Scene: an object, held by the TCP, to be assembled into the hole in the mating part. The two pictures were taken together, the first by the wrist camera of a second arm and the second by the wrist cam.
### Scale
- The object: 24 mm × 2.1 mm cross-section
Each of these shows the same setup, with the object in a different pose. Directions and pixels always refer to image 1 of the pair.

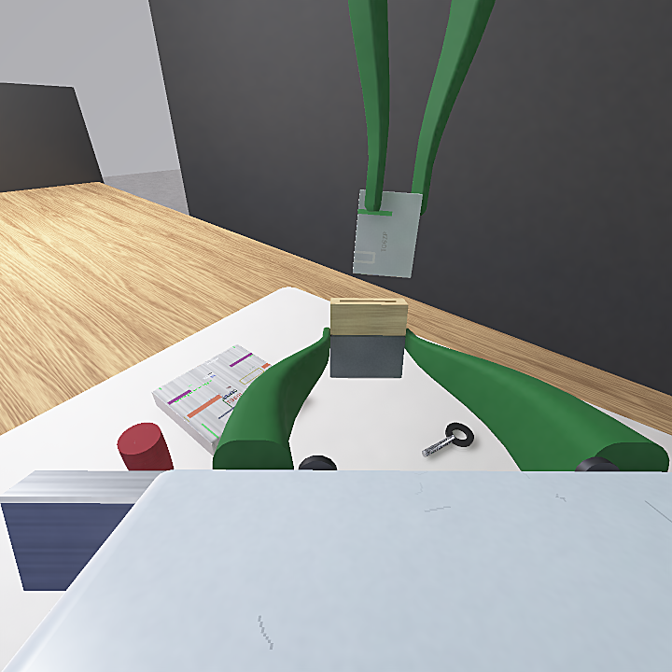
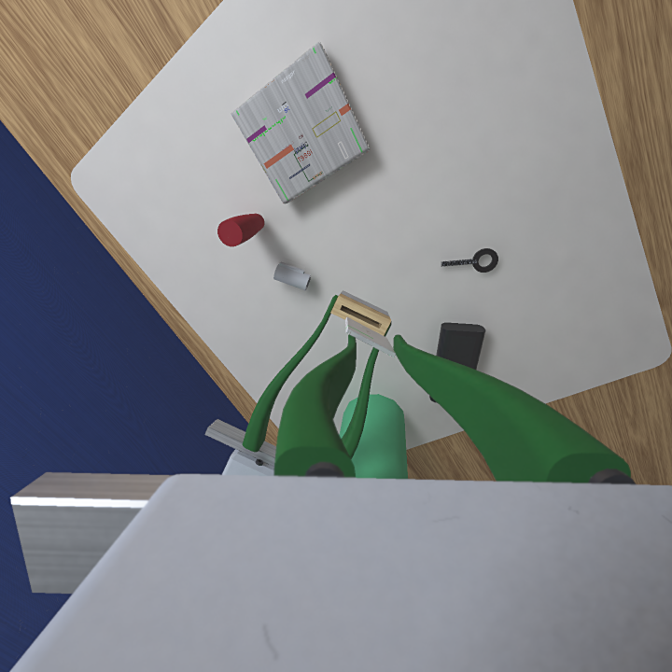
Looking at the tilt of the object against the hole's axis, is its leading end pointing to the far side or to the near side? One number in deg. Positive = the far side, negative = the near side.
-2
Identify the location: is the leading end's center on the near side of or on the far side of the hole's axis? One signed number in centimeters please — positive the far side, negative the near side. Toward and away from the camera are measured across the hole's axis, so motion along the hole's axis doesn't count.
-0.2
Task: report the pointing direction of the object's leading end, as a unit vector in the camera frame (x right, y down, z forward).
[-0.07, 0.94, 0.32]

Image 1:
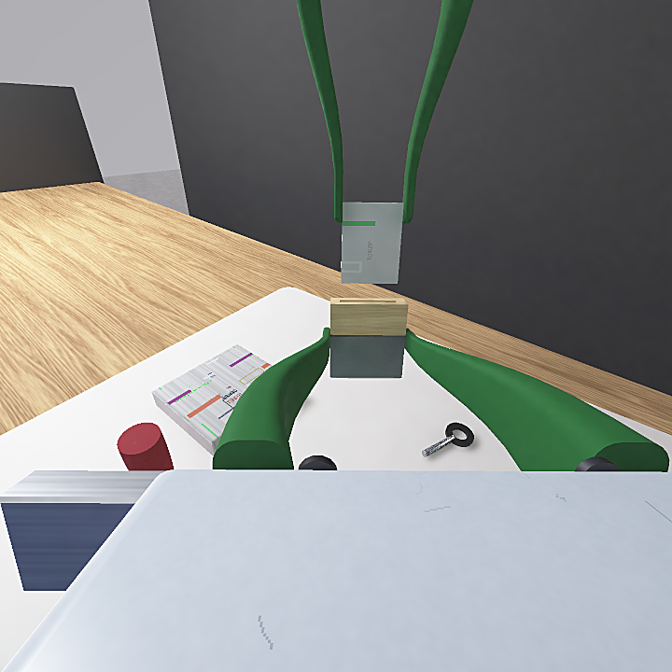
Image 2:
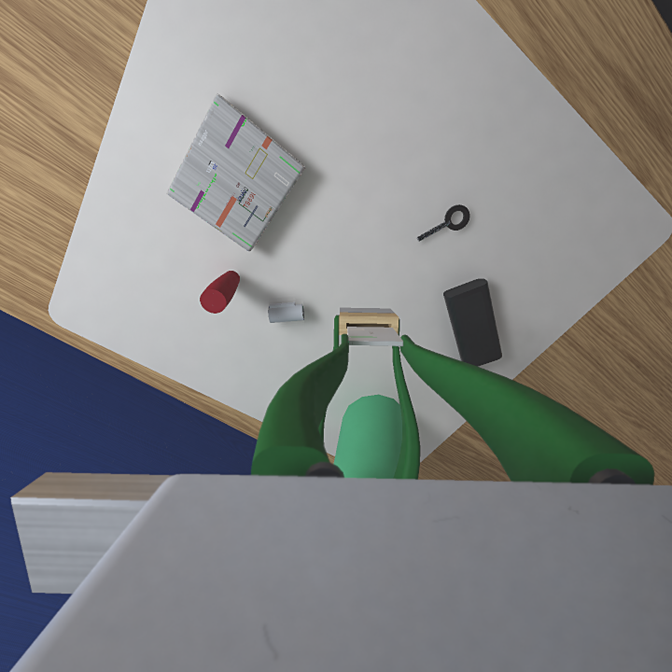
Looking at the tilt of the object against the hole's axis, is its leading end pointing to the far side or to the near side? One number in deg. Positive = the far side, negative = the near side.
0
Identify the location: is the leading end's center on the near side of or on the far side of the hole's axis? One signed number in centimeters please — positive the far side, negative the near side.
0.0
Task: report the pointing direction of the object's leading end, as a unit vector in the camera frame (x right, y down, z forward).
[-0.01, 0.94, 0.35]

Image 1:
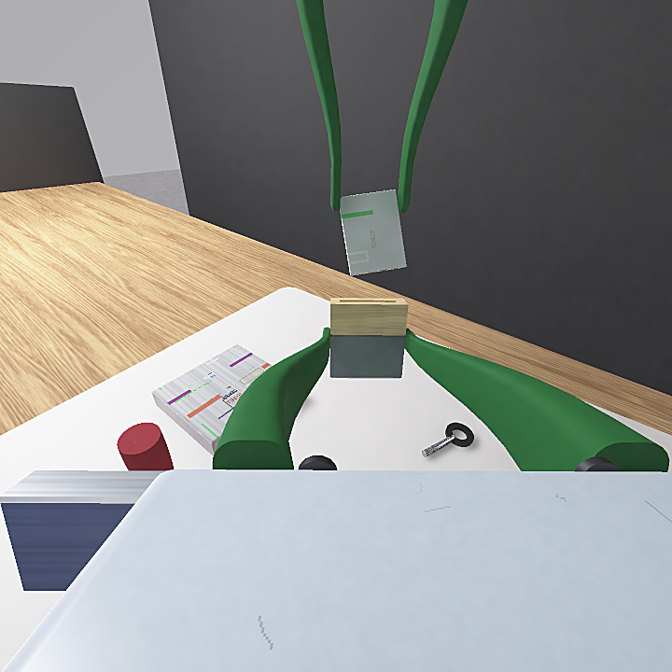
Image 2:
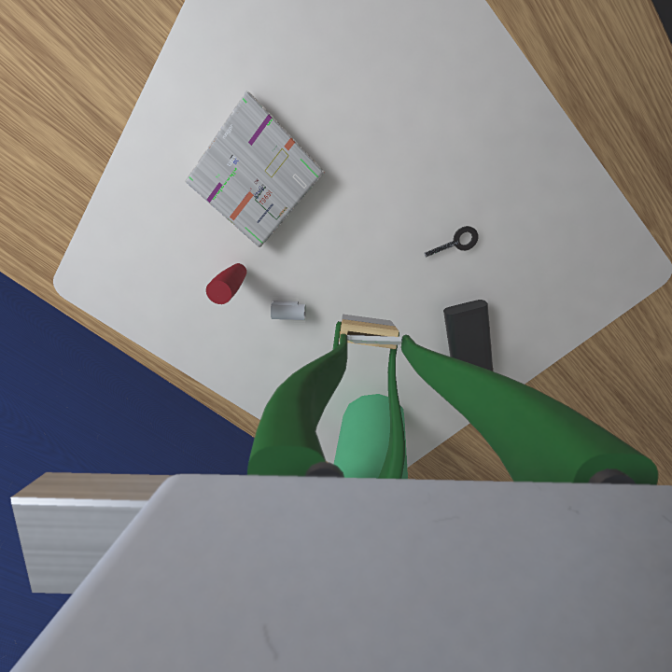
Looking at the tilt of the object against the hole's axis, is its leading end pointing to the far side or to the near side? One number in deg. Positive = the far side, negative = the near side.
-14
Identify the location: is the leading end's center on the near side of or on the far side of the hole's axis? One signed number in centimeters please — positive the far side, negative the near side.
0.1
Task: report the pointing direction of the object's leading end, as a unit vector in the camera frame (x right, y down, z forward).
[0.16, 0.98, 0.09]
